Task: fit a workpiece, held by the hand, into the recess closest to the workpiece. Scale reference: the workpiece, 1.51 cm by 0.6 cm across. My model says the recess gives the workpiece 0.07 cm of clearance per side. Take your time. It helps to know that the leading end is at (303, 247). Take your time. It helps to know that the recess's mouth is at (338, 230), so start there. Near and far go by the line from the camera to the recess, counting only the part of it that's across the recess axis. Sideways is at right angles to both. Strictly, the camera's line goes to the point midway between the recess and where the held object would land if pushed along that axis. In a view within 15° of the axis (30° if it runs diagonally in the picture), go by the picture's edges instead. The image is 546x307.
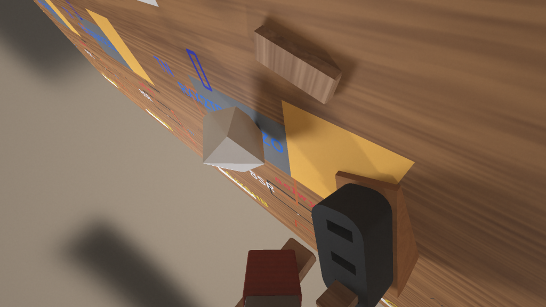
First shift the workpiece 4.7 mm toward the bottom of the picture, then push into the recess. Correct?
Not yet. Swing the workpiece's tail end 12° toward the top of the picture and 16° nearer to the camera, pivoting on its leading end. Twist it 6° anticlockwise, as seen from its tail end. Then make that move, and slide it straight in.
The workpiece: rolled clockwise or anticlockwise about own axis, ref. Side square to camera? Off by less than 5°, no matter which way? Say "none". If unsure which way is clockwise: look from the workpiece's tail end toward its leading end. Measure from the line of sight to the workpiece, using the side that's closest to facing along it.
Anticlockwise
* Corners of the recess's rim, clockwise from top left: (326, 219), (351, 231), (353, 243), (327, 229)
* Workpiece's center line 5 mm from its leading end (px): (297, 255)
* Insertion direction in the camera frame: [0.78, -0.36, 0.51]
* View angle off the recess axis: 55°
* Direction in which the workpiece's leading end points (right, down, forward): [0.67, -0.66, 0.35]
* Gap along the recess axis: 22.8 mm
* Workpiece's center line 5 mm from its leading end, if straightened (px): (296, 253)
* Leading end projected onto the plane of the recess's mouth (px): (332, 223)
